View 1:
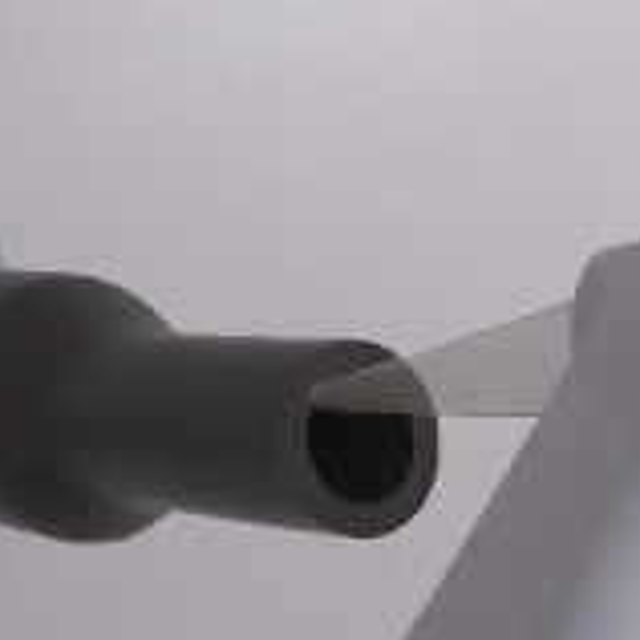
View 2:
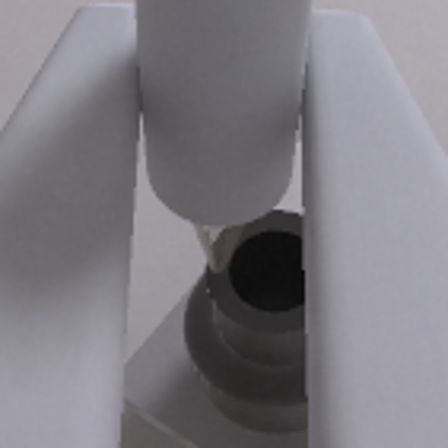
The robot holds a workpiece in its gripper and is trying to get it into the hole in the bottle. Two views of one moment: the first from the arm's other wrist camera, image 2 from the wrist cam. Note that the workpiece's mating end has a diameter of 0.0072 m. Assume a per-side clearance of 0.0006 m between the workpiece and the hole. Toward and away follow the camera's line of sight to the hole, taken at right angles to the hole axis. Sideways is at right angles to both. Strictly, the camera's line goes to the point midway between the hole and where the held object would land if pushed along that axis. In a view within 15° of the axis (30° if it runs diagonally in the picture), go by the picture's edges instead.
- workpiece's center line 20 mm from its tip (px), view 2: (219, 176)
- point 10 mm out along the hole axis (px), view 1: (482, 445)
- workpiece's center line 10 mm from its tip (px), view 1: (453, 380)
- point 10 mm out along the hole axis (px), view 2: (274, 247)
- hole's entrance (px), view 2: (275, 271)
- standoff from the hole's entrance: 2 mm
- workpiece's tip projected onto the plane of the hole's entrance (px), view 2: (218, 269)
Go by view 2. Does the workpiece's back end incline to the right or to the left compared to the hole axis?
right
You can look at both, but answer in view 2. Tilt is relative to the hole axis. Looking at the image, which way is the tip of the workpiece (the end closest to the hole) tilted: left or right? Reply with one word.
left
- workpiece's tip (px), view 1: (318, 396)
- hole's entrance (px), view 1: (361, 439)
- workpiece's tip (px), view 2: (217, 266)
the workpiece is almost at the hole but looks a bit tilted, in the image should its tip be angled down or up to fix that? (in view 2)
its tip should be angled up.
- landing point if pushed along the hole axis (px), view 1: (301, 395)
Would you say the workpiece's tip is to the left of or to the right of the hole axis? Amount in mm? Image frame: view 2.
5 mm left
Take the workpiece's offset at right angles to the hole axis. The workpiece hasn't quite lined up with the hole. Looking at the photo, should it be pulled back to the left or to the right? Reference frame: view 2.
It should be pulled back to the right.
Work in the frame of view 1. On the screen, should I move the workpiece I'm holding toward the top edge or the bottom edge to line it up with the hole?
bottom
